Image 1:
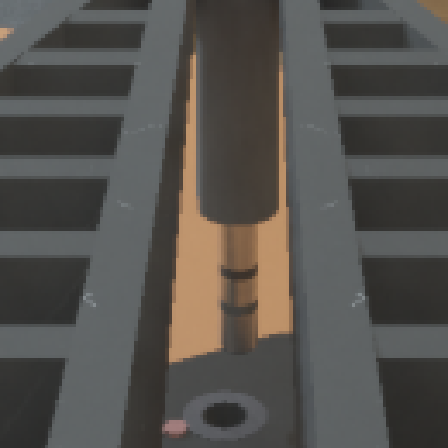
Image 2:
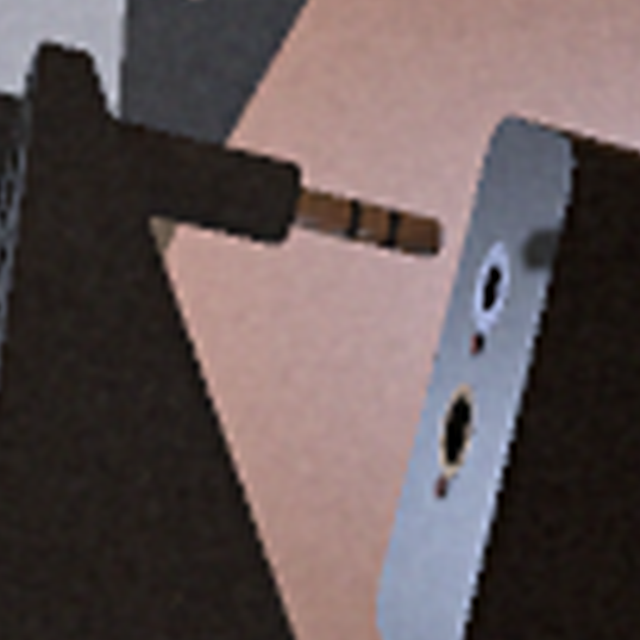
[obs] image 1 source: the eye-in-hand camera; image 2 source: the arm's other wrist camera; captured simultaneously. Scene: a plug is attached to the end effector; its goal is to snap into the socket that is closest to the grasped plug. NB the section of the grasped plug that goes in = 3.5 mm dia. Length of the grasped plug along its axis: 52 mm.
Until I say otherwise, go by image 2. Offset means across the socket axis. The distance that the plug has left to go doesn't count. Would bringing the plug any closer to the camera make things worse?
No
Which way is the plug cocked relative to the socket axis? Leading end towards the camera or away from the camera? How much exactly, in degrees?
2° away
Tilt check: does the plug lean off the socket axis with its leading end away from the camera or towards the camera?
away
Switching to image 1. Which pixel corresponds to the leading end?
(238, 347)
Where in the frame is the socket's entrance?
(224, 415)
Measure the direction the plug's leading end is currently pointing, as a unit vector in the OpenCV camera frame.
[0.00, 0.97, 0.24]
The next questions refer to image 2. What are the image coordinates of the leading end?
(438, 240)
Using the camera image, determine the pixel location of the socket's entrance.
(491, 287)
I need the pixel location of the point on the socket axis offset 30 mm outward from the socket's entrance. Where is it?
(160, 198)
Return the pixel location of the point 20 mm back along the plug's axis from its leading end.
(220, 188)
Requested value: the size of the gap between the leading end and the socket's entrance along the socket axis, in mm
5
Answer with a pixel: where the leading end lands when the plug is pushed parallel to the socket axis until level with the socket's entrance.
(492, 255)
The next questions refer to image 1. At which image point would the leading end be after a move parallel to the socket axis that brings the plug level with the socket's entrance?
(238, 397)
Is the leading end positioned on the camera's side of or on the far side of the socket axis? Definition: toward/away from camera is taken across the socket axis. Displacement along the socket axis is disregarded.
far side
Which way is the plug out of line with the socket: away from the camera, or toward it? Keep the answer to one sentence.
It is out of line away from the camera.
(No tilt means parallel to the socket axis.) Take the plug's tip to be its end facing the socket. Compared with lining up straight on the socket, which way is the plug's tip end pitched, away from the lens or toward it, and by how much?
Away from the lens, 3°
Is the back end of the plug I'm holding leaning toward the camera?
Yes.
